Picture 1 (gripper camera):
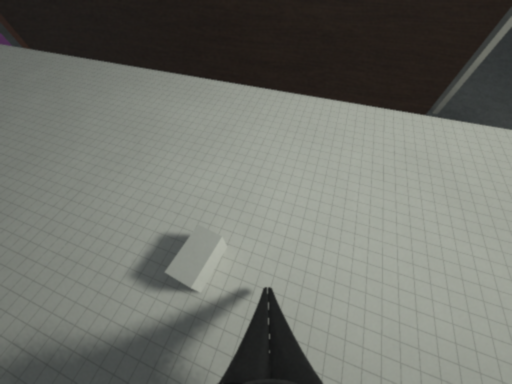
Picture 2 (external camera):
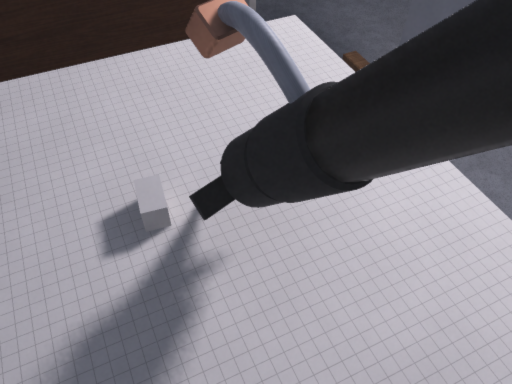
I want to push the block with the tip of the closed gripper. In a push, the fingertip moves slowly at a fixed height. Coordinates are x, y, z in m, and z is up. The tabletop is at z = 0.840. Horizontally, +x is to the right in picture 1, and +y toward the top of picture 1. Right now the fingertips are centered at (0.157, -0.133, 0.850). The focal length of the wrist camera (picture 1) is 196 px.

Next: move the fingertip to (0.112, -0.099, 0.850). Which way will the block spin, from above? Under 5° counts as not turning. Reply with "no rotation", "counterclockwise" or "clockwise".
counterclockwise

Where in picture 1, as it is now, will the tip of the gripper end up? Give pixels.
(211, 243)

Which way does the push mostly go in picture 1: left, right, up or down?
left

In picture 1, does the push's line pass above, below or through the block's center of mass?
Above it

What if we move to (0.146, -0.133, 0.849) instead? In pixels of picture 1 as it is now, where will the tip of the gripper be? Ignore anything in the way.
(252, 289)

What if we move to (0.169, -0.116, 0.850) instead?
(282, 264)

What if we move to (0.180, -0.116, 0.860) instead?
(299, 261)

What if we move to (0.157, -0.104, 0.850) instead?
(266, 249)

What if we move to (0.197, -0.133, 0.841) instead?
(320, 290)

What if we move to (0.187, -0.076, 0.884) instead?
(307, 196)
